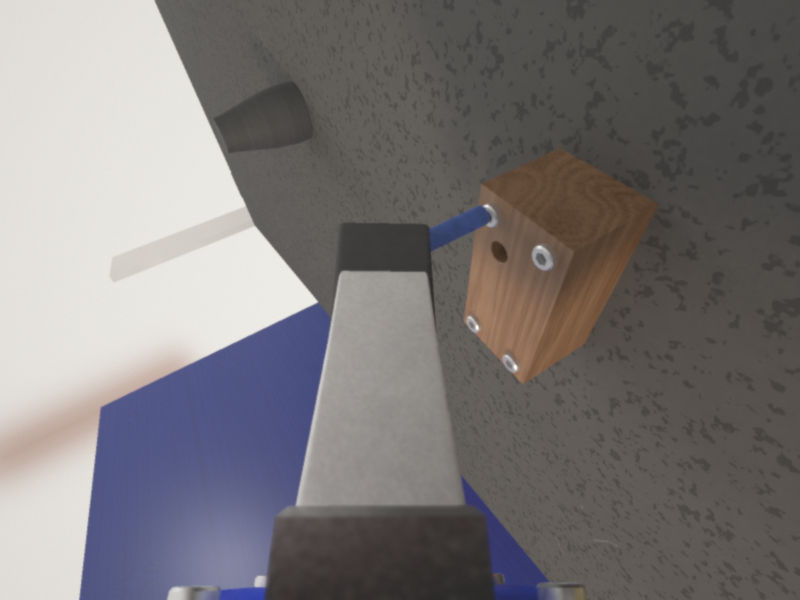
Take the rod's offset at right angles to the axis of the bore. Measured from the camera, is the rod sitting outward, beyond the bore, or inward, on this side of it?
Inward

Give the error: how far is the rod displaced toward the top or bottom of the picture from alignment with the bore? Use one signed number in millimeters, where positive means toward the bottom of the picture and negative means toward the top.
-9.8 mm

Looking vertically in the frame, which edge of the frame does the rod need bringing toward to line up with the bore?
The bottom edge
